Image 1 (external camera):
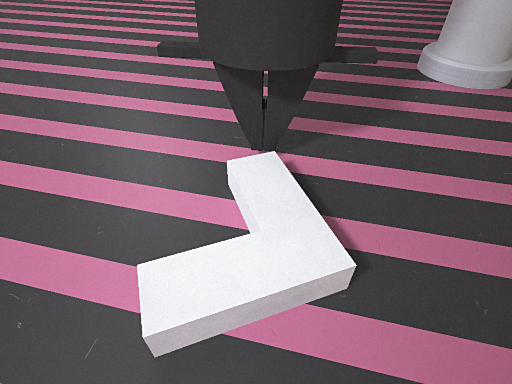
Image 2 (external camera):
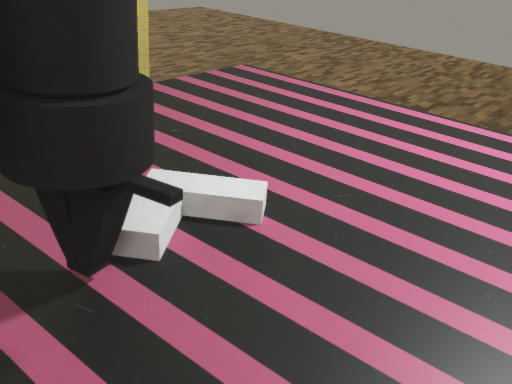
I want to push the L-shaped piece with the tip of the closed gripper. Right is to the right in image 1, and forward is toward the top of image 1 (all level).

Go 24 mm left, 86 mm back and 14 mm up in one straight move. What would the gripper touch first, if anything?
The L-shaped piece
